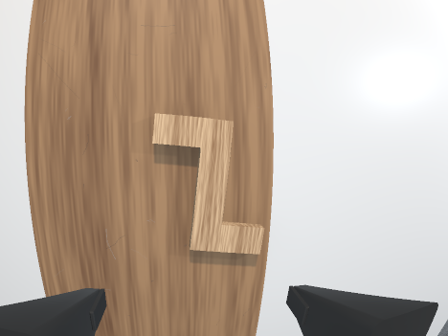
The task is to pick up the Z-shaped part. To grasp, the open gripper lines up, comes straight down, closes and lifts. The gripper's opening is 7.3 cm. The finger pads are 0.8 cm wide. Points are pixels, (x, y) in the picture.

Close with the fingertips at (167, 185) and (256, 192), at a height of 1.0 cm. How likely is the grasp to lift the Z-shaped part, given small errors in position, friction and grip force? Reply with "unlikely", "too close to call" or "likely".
too close to call
